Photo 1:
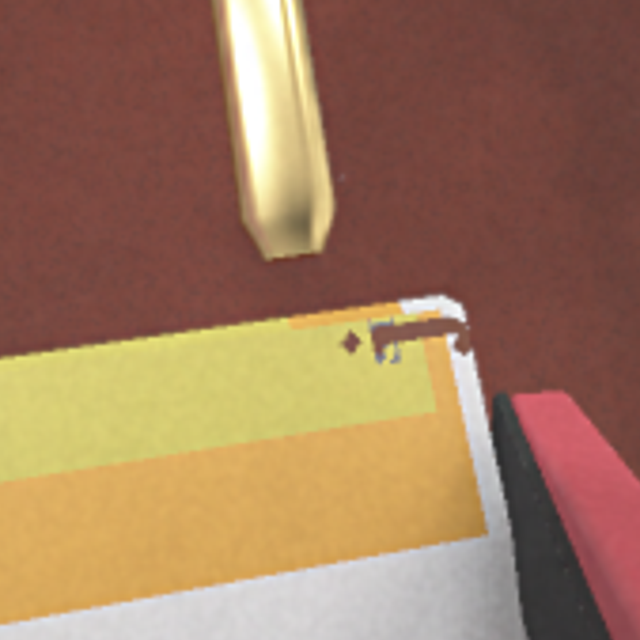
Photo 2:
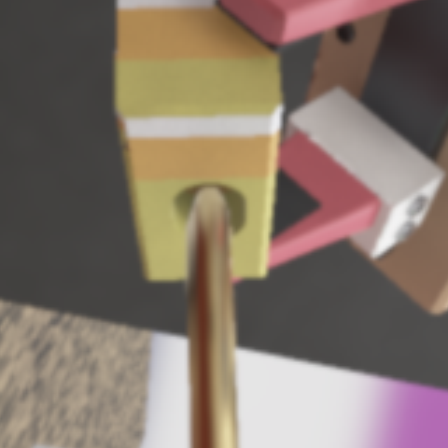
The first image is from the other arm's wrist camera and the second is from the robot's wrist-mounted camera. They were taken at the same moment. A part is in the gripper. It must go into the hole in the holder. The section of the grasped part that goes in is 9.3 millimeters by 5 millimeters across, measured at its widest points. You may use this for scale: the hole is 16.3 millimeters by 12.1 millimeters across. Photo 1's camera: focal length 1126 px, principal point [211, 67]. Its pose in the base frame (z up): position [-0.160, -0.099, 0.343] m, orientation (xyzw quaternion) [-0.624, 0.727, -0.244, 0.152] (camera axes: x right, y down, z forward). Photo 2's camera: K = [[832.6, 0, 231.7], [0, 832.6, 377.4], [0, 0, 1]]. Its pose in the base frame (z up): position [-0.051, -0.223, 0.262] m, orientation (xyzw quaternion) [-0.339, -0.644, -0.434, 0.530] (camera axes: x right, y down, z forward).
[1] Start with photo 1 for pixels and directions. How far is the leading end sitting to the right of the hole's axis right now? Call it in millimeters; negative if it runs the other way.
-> 12.7

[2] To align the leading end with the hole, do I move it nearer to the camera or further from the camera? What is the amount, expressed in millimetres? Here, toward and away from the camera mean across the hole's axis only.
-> 2.6 mm nearer

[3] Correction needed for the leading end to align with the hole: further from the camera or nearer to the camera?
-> nearer

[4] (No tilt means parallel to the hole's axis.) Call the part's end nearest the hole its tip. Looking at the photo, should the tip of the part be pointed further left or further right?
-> It should be pointed further right.

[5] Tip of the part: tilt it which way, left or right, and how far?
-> 2° to the right

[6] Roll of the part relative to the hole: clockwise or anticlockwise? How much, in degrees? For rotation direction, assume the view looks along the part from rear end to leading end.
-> 18° clockwise
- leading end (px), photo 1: [293, 257]
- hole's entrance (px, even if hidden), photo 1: [167, 344]
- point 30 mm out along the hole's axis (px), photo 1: [124, 34]
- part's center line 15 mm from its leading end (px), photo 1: [271, 105]
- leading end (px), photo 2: [206, 198]
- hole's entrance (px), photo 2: [209, 213]
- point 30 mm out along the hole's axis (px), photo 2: [214, 383]
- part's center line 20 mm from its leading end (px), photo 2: [210, 319]
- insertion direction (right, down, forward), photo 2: [-0.04, -0.92, 0.39]
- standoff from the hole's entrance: 6.3 mm
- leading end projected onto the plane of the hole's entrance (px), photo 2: [205, 163]
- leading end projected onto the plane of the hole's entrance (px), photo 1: [305, 324]

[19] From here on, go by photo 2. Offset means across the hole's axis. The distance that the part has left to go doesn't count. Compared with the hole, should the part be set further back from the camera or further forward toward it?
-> Further back

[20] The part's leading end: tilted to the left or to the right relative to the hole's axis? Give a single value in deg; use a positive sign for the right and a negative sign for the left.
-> 0
